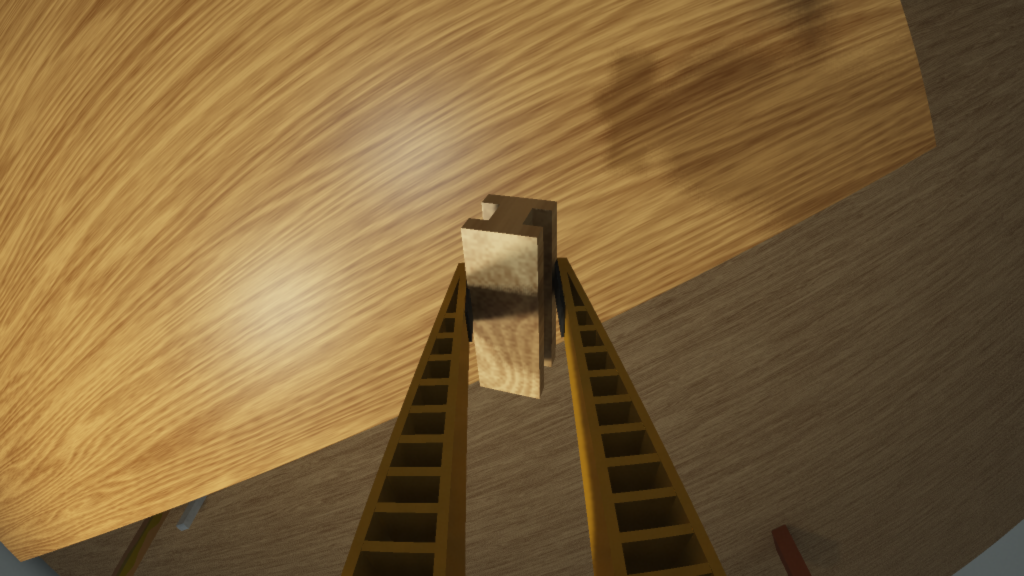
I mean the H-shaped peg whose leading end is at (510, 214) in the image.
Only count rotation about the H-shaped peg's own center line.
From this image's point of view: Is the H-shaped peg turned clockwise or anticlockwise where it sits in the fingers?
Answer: clockwise

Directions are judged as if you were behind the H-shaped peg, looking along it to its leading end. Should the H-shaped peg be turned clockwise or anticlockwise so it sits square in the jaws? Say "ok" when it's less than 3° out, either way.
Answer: clockwise
